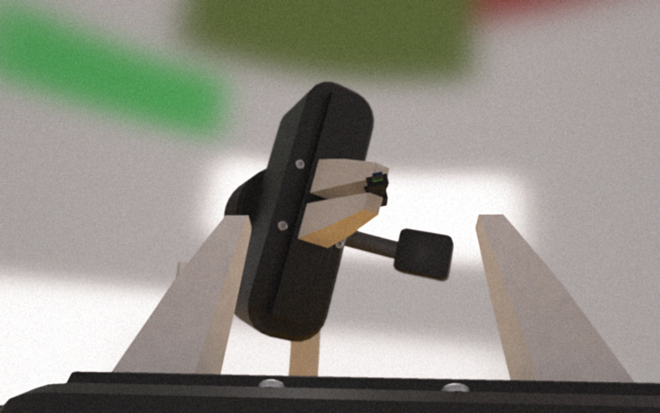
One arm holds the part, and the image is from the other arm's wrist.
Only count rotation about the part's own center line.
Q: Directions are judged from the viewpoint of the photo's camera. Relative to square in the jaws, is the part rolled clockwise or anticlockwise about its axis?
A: anticlockwise
